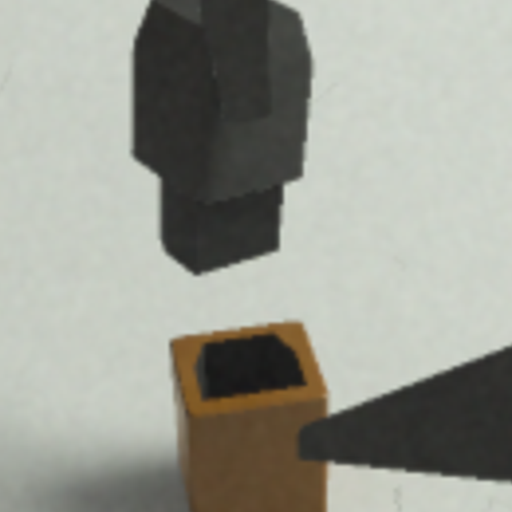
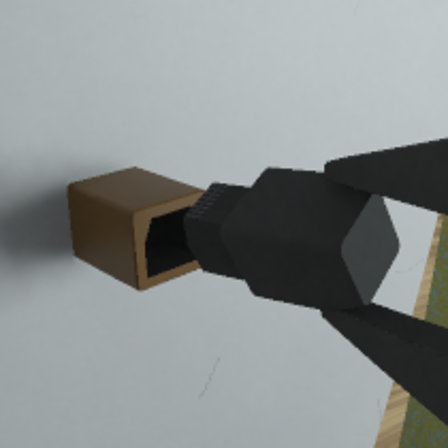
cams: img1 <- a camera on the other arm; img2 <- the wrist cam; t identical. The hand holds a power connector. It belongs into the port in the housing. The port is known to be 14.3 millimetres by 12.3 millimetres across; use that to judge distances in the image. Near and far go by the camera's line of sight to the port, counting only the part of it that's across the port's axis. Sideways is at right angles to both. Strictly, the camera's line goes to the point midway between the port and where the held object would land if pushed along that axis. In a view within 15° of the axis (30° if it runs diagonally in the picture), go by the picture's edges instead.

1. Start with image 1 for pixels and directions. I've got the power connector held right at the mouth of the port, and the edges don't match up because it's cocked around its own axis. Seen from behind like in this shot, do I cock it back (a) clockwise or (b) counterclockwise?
a

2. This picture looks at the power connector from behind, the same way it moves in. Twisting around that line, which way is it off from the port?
Counterclockwise.

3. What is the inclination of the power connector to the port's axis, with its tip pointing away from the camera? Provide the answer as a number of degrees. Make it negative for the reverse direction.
-5.9

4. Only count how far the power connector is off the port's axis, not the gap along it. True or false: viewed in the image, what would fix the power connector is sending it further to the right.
True

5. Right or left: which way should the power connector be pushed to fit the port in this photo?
It should be pushed to the right.

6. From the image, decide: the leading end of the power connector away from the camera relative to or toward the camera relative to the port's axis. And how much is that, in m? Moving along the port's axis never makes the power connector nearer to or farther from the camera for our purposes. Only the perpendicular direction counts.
Away, 0.0080 m

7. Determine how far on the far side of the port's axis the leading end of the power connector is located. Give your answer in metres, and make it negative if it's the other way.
0.0080

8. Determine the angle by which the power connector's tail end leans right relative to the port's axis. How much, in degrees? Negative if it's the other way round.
5.6
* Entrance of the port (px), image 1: [246, 364]
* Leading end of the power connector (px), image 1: [212, 246]
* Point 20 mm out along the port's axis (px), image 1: [242, 244]
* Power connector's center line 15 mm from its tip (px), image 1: [217, 144]
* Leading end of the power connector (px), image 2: [210, 222]
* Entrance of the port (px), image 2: [173, 240]
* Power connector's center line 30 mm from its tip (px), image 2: [353, 245]
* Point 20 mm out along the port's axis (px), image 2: [244, 269]
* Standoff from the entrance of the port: 0.0144 m
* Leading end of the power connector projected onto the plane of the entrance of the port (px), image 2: [159, 204]
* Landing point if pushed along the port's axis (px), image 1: [216, 330]
